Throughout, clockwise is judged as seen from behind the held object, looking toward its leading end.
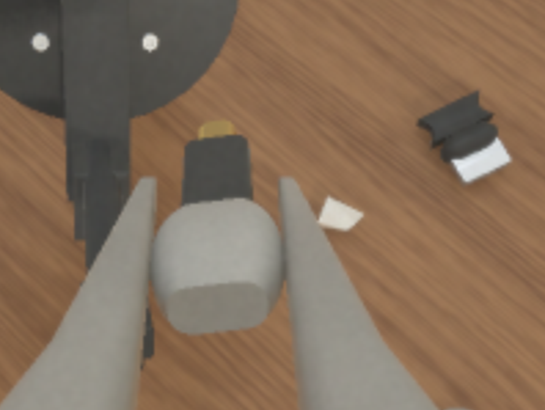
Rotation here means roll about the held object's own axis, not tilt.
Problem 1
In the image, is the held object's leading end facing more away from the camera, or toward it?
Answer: away
